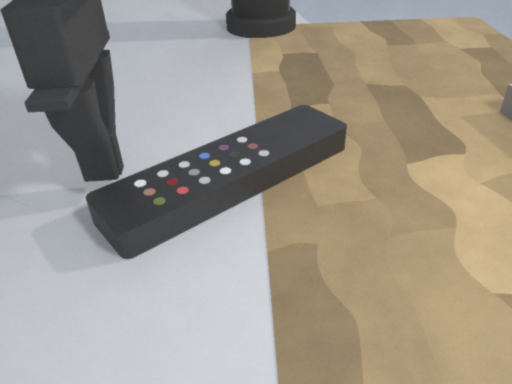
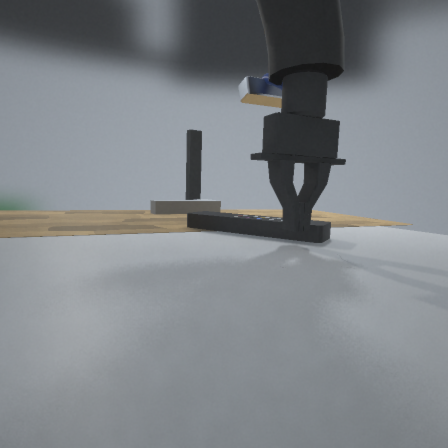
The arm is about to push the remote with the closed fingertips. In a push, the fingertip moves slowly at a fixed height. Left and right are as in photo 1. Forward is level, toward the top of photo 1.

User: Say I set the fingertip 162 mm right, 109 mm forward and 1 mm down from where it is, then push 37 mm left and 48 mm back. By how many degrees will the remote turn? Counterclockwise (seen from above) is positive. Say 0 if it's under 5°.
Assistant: 0
